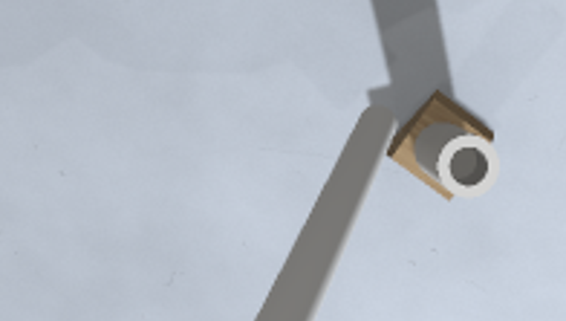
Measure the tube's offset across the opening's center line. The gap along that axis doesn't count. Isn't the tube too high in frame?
Yes

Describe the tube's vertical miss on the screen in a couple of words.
Too far up

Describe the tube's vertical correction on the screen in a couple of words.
Move it down

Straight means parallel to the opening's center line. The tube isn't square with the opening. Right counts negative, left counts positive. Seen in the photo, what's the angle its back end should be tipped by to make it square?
-16°

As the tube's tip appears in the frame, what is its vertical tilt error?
Tip tilted up

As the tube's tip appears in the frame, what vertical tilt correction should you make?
Tip tilted down

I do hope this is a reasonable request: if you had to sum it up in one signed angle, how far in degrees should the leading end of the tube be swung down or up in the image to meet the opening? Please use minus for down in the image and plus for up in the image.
-16°

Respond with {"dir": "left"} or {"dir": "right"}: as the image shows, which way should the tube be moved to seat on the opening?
{"dir": "right"}

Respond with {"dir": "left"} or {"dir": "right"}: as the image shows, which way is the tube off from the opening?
{"dir": "left"}
